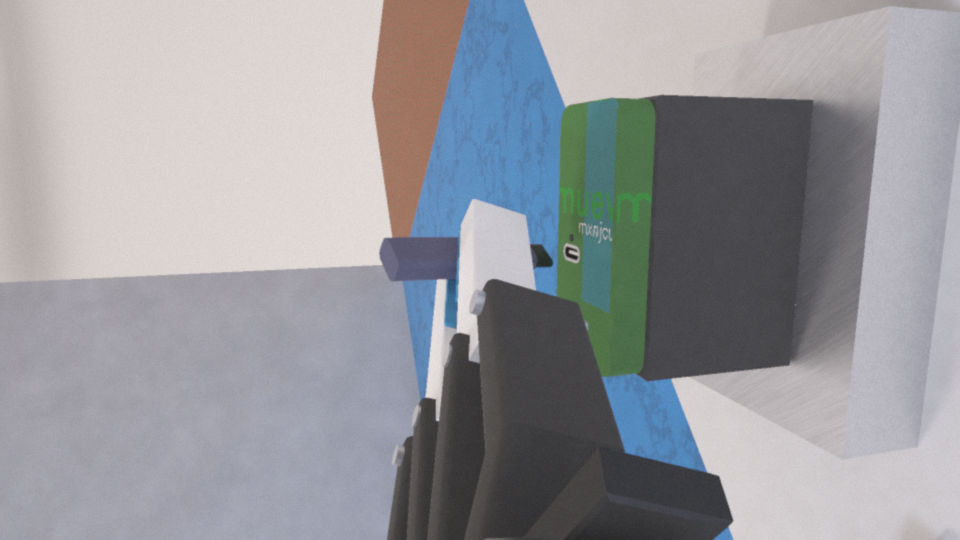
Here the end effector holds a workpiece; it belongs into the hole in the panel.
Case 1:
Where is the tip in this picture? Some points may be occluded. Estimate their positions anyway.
(546, 255)
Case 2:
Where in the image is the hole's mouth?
(571, 253)
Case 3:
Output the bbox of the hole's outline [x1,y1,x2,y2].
[565, 246, 578, 260]
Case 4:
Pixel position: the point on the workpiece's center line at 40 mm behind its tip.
(417, 258)
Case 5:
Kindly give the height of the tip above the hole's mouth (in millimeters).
7.8 mm
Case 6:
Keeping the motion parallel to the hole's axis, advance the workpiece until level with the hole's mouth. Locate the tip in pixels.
(571, 254)
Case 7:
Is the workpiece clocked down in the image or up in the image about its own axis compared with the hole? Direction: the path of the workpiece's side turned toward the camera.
Down
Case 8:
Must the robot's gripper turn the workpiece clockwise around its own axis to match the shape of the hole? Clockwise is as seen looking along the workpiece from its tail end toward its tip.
No
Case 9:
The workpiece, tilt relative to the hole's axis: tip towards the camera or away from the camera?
Away
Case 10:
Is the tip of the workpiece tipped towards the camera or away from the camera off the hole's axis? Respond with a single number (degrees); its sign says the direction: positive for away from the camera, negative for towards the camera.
+16.0
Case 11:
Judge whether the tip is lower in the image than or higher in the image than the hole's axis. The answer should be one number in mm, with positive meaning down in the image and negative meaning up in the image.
+0.3
